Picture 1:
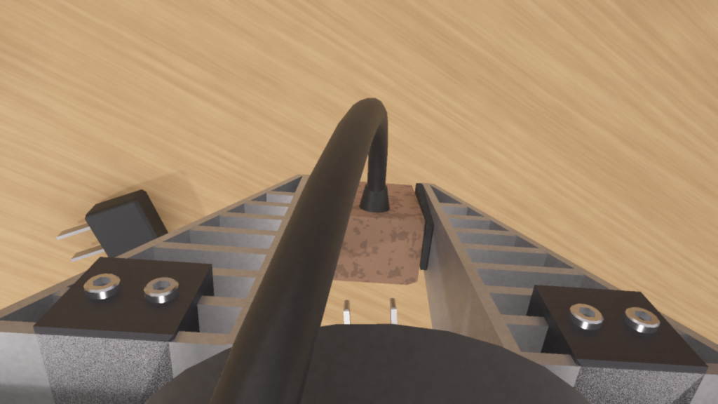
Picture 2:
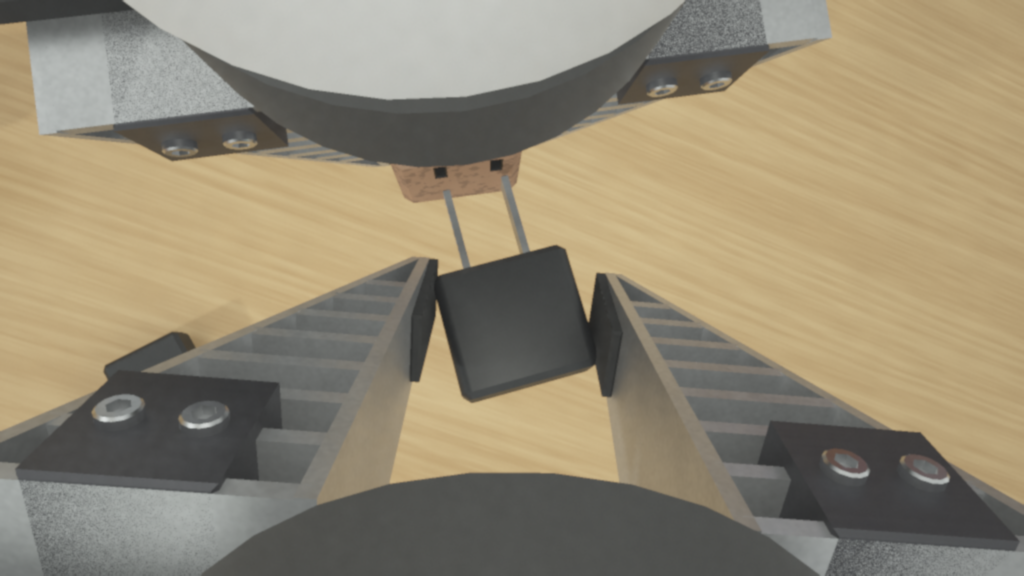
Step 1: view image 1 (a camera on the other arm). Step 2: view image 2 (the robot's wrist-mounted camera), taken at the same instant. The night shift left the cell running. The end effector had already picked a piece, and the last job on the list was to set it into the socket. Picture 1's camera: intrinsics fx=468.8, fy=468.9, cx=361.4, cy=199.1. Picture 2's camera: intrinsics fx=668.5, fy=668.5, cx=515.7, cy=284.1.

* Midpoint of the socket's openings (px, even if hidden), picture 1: [368, 273]
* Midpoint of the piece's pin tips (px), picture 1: [369, 303]
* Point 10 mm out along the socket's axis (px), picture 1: [365, 304]
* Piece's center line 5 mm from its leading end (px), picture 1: [370, 320]
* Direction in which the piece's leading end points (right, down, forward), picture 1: [-0.04, -0.97, -0.25]
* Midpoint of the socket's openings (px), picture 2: [468, 169]
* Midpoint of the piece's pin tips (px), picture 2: [475, 187]
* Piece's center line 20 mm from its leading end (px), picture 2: [499, 273]
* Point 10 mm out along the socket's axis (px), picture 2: [474, 211]
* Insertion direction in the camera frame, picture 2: [-0.15, -0.98, 0.15]
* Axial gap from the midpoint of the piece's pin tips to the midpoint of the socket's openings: 6.2 mm
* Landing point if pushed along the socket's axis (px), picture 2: [471, 159]
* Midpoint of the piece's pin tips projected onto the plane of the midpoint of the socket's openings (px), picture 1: [371, 283]
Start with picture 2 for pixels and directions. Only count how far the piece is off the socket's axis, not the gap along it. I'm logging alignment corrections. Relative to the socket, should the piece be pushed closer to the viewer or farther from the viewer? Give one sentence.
It should be pushed farther from the viewer.
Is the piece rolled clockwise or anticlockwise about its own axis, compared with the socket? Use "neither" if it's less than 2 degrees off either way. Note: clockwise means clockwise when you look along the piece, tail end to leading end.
neither
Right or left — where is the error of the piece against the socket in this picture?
Right
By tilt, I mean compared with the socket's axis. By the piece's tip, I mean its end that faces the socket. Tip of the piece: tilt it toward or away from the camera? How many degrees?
Toward, 4°
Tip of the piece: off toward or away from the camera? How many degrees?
Away, 4°
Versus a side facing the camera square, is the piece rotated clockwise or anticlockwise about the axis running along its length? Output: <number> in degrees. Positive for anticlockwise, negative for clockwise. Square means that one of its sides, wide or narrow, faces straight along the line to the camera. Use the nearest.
-4
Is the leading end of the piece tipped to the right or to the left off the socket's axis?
Left
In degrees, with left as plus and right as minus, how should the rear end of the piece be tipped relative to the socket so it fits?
+7°
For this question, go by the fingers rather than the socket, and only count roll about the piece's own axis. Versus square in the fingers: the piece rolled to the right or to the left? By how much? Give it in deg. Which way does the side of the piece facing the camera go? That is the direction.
1 degree left
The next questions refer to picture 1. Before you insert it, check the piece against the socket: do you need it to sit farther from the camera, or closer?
Farther
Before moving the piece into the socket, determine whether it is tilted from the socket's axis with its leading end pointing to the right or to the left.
Left
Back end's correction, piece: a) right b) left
b
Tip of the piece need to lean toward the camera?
Yes
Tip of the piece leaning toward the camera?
No
